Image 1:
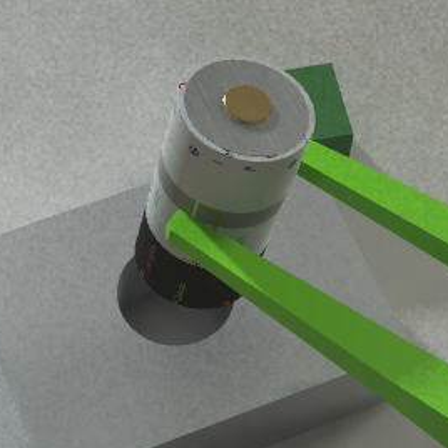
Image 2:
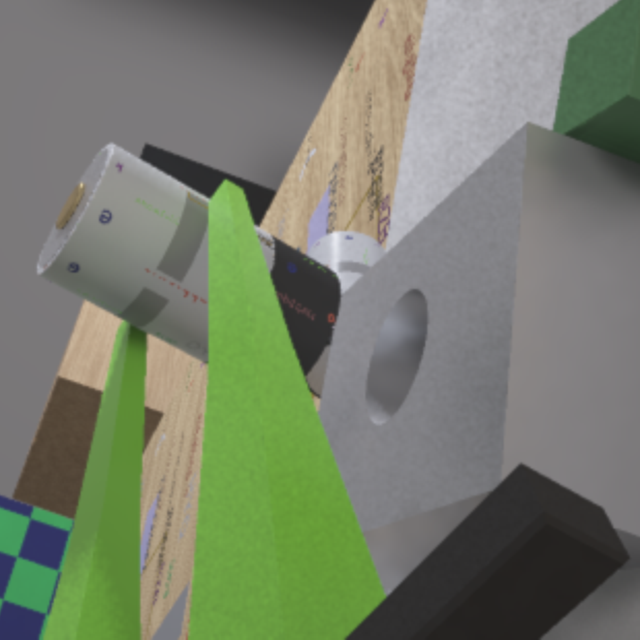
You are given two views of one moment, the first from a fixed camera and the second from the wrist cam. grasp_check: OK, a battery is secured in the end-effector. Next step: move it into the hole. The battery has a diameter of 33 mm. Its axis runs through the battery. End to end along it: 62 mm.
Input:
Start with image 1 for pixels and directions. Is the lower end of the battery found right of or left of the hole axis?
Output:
right
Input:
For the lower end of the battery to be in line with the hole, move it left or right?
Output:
left
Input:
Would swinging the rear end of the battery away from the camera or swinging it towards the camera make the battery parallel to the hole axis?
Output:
towards
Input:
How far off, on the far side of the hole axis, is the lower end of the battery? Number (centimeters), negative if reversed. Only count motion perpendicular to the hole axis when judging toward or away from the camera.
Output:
-0.3
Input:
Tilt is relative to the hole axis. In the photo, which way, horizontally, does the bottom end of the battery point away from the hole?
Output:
Left
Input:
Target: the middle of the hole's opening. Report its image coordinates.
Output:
(175, 292)
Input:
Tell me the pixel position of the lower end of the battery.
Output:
(195, 258)
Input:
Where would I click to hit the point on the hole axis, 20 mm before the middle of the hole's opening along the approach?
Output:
(176, 259)
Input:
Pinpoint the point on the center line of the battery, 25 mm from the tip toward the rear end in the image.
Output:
(214, 201)
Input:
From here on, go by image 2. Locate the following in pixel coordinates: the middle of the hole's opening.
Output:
(395, 355)
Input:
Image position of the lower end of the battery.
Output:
(299, 332)
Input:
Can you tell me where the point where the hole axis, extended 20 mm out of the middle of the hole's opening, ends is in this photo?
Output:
(318, 327)
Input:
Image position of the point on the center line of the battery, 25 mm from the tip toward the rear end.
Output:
(210, 282)
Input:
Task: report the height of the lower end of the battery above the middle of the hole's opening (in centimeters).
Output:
2.5
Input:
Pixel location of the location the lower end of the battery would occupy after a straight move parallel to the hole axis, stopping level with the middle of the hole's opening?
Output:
(399, 368)
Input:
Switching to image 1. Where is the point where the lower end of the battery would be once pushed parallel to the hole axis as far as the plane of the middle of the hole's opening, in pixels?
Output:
(193, 300)
